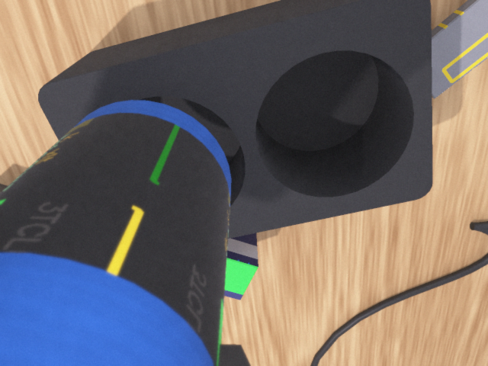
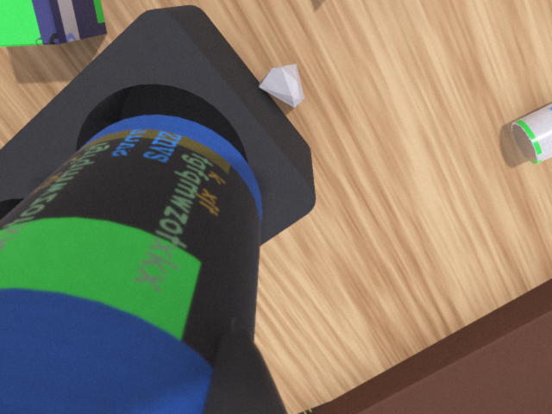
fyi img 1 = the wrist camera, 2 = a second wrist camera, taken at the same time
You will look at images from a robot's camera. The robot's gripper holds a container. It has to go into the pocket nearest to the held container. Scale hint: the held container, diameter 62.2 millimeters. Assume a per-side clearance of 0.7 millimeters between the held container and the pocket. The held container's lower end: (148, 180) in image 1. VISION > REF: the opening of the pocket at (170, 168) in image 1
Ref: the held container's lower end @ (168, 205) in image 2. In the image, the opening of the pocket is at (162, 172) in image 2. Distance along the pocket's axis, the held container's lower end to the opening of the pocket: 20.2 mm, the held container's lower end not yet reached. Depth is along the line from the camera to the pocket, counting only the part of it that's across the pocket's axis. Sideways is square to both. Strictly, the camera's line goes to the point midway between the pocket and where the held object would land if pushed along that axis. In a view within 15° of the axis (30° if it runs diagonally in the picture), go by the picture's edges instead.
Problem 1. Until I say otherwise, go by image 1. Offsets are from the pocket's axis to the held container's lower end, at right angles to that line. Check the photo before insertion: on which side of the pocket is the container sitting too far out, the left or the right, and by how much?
The left, 6.7 mm

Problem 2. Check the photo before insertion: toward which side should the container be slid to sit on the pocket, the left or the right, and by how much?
The right, 6.7 mm
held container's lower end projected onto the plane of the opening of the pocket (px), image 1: (157, 155)

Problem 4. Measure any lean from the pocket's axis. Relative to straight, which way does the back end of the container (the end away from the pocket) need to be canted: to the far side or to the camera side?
Far side

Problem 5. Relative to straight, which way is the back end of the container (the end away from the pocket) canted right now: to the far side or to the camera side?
Camera side
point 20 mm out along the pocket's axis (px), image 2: (146, 194)

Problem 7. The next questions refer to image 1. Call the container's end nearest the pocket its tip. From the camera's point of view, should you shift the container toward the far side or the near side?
The far side

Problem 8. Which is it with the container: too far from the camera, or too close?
Too close to the camera, 4.0 mm.
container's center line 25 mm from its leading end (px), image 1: (131, 216)

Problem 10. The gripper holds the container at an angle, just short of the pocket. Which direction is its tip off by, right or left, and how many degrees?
Right, 2 degrees

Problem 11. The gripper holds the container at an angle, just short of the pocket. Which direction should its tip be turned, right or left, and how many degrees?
Left, 2 degrees
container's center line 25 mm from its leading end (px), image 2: (149, 246)
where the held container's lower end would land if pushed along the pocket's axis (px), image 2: (181, 181)
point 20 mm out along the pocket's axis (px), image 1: (162, 194)
